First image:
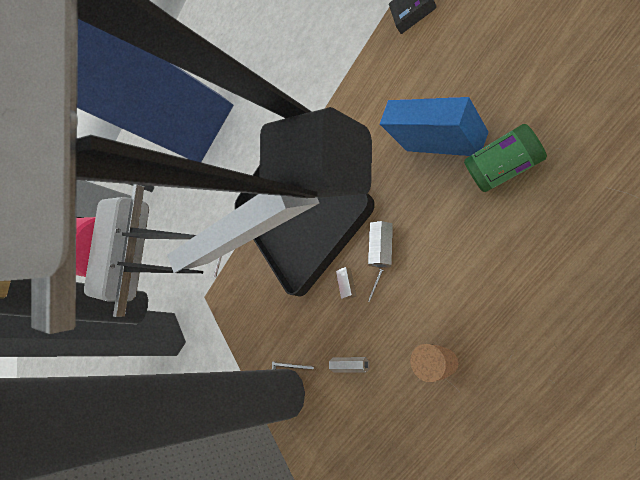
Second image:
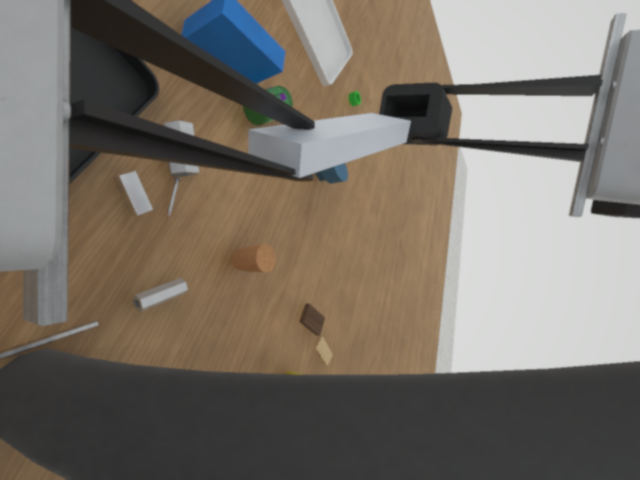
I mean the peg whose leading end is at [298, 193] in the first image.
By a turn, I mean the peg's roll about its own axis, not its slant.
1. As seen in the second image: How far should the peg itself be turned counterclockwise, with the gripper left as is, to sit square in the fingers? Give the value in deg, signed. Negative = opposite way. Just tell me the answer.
19
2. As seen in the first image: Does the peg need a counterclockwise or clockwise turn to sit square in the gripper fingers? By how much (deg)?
19° clockwise
